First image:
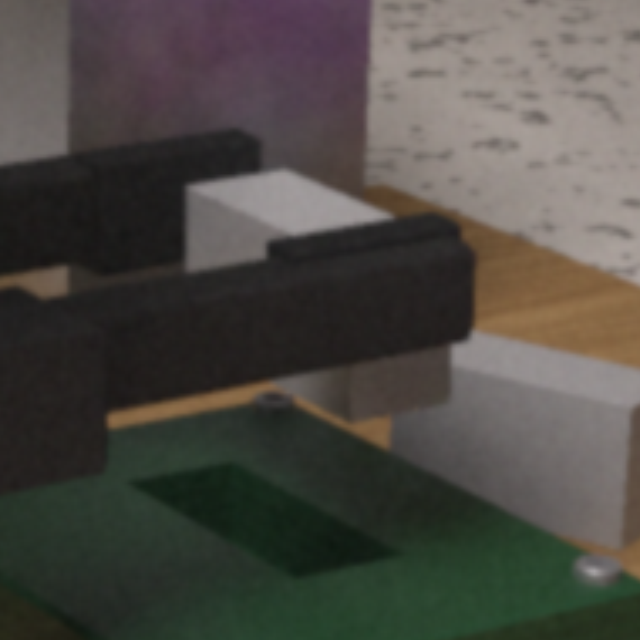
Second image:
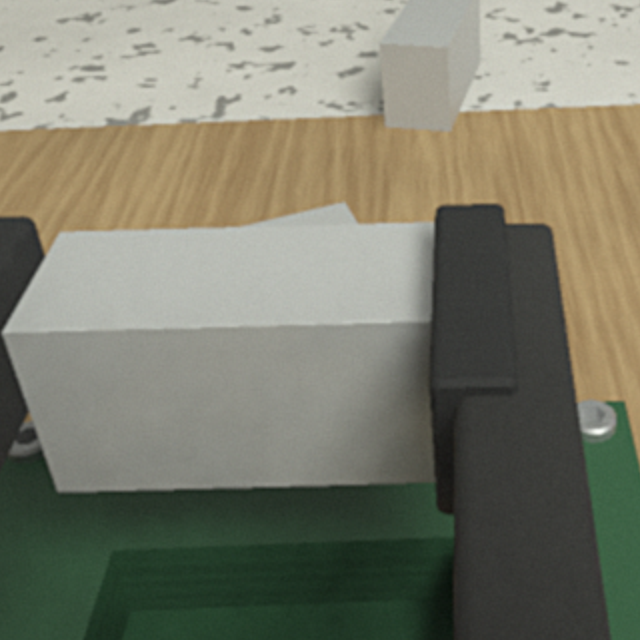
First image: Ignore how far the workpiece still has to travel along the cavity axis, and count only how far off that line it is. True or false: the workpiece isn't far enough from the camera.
False
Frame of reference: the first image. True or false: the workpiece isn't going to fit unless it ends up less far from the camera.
True
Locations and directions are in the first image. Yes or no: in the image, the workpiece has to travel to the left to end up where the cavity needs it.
Yes
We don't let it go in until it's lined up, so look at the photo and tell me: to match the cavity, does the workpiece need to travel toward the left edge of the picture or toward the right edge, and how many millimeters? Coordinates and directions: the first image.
Toward the left edge, 6.6 mm
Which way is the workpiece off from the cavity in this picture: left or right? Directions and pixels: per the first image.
right
